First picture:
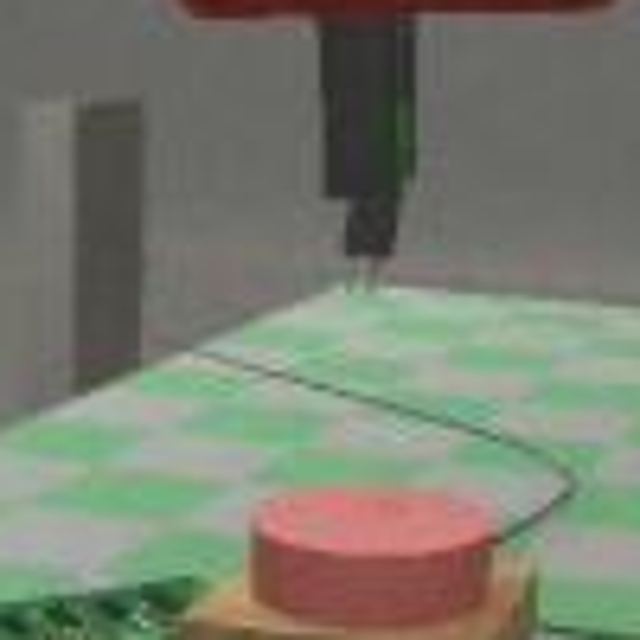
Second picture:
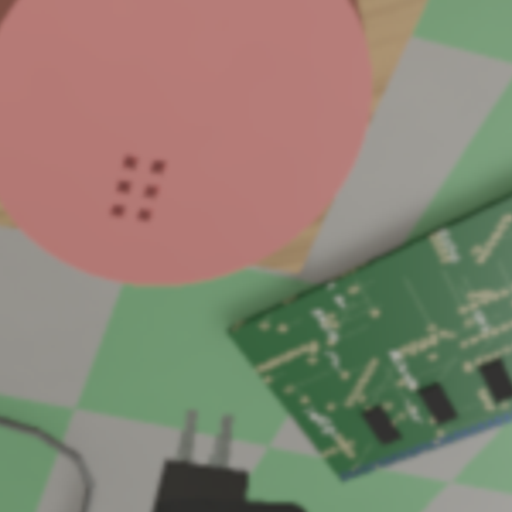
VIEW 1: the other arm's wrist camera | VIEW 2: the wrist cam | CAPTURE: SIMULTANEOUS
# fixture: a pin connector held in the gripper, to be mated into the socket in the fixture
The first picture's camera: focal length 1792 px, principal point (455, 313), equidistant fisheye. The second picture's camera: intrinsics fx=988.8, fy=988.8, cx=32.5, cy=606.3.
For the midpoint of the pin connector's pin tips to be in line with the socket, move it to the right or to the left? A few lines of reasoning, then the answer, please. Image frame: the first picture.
Tip at (362, 293), socket at (392, 506)
Gap along the axis ≈ 41.2 mm
Pushed straight in, it lands at (356, 506)
Its miss has a component of 35.9 px to the left
Scale that way ≈ 5.24 px/mm
Offset = 35.9 / 5.24 = 6.9 mm
=> Right

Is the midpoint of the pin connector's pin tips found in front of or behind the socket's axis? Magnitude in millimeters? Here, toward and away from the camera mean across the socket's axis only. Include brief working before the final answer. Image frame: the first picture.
The first picture: tip at (362, 293), socket at (392, 506)
The second picture: tip at (203, 435), socket at (137, 189)
Let g be the gap along the axis, d the offset away from the first picture's camera, and s the offset to the right in the first picture
s ≈ -6.9 mm
In the first picture it looks 39.2 mm out along the axis: 0.96 g + 0.28 d = 39.2
In the second picture it looks 23.3 mm out along the axis: 0.59 g + 0.81 d + 0.02 s = 23.3
Solving: g = 41.1 mm, d = -1.0 mm
=> In front, 1.0 mm

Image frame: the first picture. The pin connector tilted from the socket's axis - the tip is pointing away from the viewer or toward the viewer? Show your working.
If it were straight, the pin connector would be seen about 80° from end-on
It's seen about 86° from end-on
Its tail end leans 86 - 80 = 6° away from the viewer, so its tip points toward the viewer
=> Toward

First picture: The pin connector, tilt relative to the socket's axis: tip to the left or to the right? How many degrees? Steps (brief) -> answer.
Tip at (362, 293)
10 mm back along its center line: (369, 240)
If it were straight, that would be at (363, 240)
The difference has a component of 6.2 px to the right
At about 5.4 px/mm, that's 6.2 / 5.4 = 1.1 mm
Its tail end leans asin(1.1 / 10) = 6° that way, so its tip points to the left
=> Left, 6°
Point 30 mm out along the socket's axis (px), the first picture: (396, 352)
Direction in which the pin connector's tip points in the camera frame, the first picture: [-0.15, 0.99, 0.08]
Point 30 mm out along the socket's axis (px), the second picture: (136, 364)
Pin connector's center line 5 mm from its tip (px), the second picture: (199, 476)
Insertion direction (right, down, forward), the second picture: [0.06, -0.86, 0.51]
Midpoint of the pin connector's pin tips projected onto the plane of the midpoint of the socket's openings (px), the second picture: (192, 179)
